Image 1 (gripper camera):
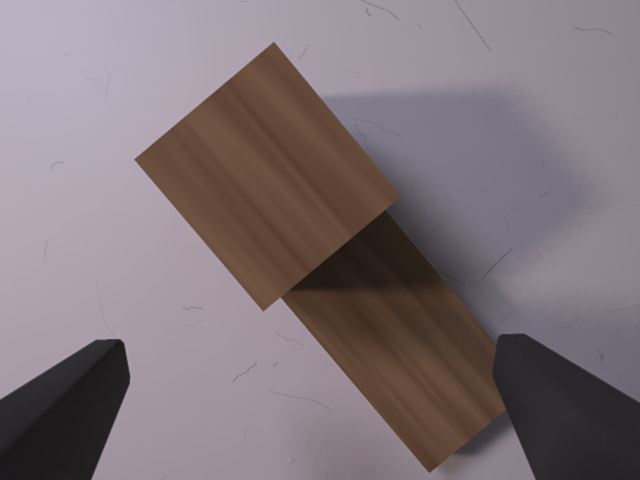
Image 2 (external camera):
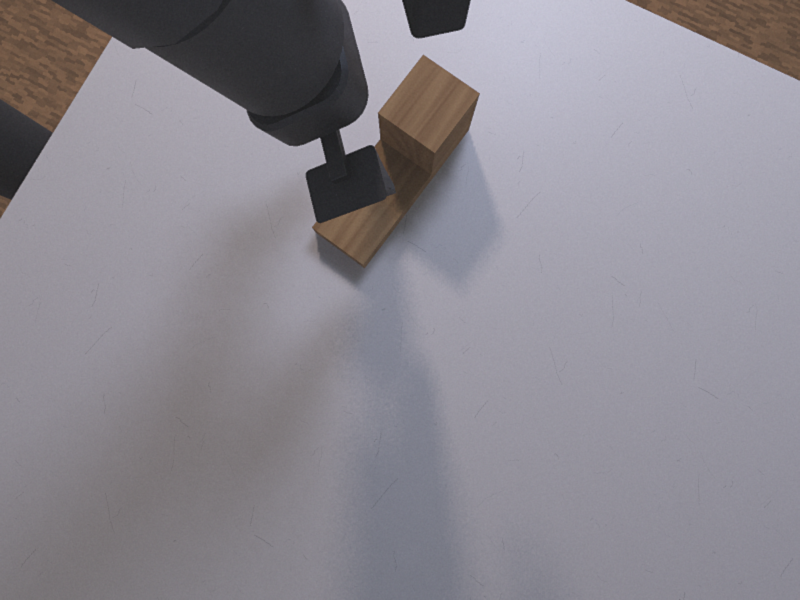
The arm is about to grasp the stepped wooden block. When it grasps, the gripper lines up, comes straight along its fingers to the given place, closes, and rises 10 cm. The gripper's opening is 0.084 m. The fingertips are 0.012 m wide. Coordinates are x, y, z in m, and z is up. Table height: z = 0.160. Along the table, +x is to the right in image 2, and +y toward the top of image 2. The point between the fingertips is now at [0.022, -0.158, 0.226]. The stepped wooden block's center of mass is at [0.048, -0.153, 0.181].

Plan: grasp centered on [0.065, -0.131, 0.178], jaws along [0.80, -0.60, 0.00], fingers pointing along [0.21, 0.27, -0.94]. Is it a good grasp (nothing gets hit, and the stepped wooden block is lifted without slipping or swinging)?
Yes
